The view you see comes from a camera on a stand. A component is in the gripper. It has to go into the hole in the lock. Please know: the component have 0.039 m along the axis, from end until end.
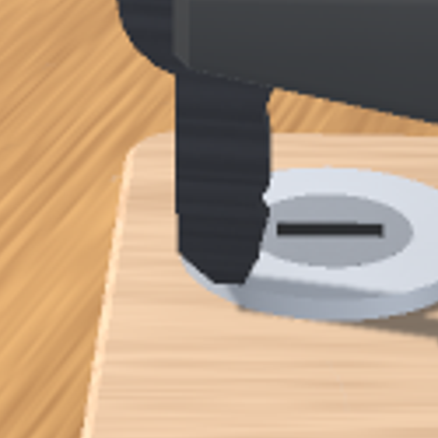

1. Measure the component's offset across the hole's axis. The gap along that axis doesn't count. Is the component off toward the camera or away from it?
toward

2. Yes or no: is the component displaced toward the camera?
Yes

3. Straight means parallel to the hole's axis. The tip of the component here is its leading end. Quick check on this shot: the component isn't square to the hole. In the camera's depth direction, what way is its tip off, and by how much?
Away from the camera, 9°

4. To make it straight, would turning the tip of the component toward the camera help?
Yes

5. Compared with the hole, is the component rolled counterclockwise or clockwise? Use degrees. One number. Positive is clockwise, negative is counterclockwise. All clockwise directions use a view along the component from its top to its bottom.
+5
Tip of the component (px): (229, 276)
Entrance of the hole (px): (330, 229)
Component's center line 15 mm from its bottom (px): (231, 130)
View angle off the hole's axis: 64°
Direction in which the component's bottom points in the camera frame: [-0.08, 0.83, 0.56]

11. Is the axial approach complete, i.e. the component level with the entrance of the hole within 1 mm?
Yes
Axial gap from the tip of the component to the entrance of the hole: 0.3 mm
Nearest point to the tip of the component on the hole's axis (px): (330, 226)
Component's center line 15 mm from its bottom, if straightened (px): (230, 118)
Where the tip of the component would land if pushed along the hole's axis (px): (229, 279)
